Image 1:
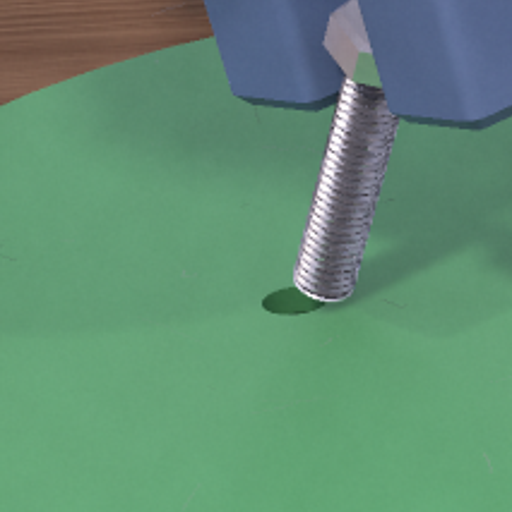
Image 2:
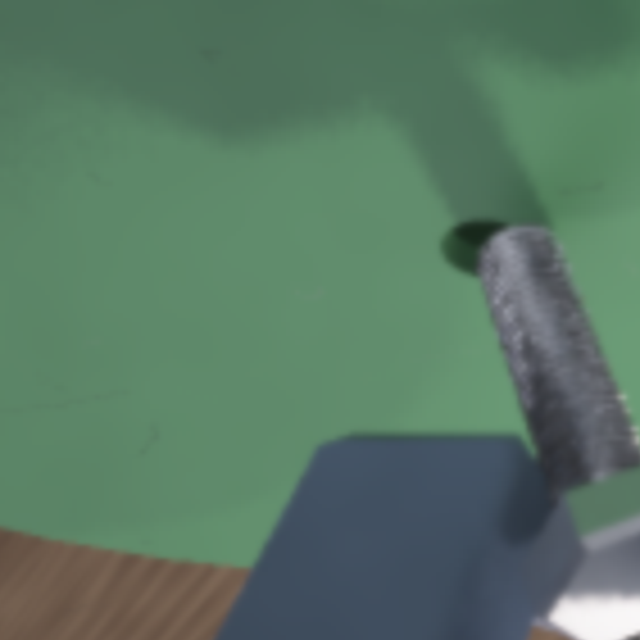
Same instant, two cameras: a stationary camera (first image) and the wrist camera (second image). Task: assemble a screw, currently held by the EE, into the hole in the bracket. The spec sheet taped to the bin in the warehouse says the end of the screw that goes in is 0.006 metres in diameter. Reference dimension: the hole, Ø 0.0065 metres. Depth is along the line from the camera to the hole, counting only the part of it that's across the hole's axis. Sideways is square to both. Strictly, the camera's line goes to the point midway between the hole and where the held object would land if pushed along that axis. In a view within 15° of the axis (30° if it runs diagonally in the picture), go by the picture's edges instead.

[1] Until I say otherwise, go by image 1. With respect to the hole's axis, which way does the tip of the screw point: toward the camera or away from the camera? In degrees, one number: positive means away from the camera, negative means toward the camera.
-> 17

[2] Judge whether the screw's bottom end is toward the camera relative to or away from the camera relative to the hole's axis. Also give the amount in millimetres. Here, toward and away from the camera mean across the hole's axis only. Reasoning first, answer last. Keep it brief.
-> Image 1: tip at (322, 283), hole at (296, 300)
Image 2: tip at (518, 255), hole at (487, 249)
Let g be the gap along the axis, d the offset away from image 1's camera, and s the offset to the right in image 1
s ≈ 2.7 mm
In image 1 it looks 1.2 mm out along the axis: 0.91 g + 0.41 d = 1.2
In image 2 it looks 2.2 mm across the axis (right is positive): -0.99 d + 0.17 s = 2.2
Solving: g = 2.1 mm, d = -1.8 mm
Answer: 1.8 mm toward

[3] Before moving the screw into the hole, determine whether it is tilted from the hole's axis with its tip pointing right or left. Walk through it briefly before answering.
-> Tip at (322, 283)
20 mm back along its center line: (365, 122)
If it were straight, that would be at (291, 89)
The difference has a component of 67.0 px right
At about 10.96 px/mm, that's 67.0 / 10.96 = 6.1 mm
Its rear end leans asin(6.1 / 20) = 18° that way, so its tip points left
Answer: left
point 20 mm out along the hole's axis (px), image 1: (264, 107)
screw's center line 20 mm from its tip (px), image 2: (585, 441)
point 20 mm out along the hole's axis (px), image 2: (416, 488)
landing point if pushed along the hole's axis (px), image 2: (524, 234)
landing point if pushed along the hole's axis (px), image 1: (326, 304)

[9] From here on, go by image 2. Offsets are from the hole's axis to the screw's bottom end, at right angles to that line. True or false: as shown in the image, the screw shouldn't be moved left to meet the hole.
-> False

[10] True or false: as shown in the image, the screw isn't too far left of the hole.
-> True
